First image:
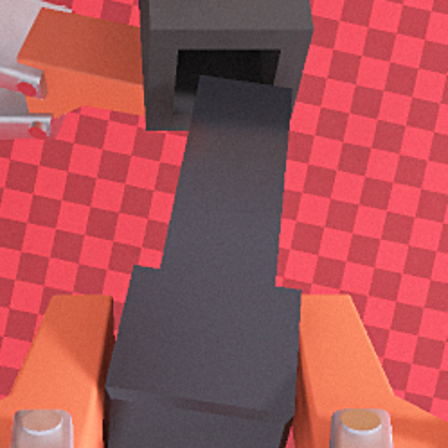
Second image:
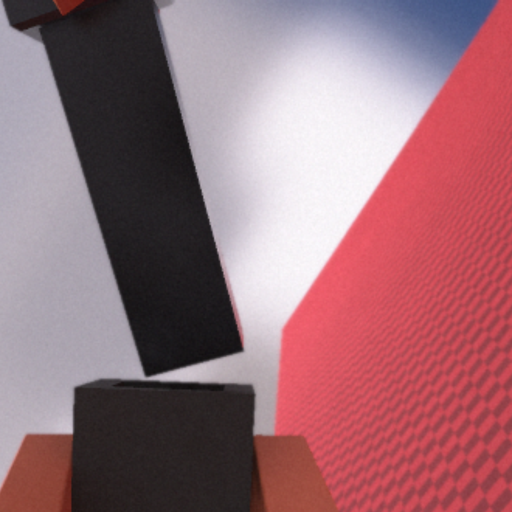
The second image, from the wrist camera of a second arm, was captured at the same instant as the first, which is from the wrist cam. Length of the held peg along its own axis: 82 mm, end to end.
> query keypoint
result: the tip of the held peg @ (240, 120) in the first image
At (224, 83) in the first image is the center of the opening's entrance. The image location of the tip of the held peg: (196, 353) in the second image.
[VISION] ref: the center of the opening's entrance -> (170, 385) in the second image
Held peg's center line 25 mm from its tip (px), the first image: (228, 201)
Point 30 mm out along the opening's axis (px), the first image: (238, 216)
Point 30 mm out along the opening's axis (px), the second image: (177, 210)
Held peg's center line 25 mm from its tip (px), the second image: (156, 214)
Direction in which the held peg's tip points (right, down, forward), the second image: [0.28, 0.91, 0.30]
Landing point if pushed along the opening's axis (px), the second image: (194, 385)
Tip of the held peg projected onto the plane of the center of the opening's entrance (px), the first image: (238, 97)
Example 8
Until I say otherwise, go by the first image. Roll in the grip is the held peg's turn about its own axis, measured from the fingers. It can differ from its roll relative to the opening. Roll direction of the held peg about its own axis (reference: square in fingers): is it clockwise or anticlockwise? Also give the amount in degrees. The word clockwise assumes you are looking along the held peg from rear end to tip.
Clockwise, 6°
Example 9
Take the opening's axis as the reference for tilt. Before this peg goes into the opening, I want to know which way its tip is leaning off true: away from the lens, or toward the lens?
Away from the lens
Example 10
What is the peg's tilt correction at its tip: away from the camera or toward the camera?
The tip needs 19° toward the camera.
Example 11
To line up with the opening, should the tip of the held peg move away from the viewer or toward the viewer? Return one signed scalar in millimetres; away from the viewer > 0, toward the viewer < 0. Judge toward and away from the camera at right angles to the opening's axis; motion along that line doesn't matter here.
-4.6
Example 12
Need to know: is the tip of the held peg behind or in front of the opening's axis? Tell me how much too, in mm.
Behind, 4.6 mm
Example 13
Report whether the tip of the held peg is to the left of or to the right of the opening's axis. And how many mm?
Right, 2.3 mm
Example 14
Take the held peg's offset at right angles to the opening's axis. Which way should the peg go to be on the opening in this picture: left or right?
left
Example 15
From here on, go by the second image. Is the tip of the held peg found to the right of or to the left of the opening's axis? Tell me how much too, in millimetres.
Right, 4.3 mm
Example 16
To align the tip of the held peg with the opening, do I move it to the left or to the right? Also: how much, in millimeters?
Left, 4.3 mm
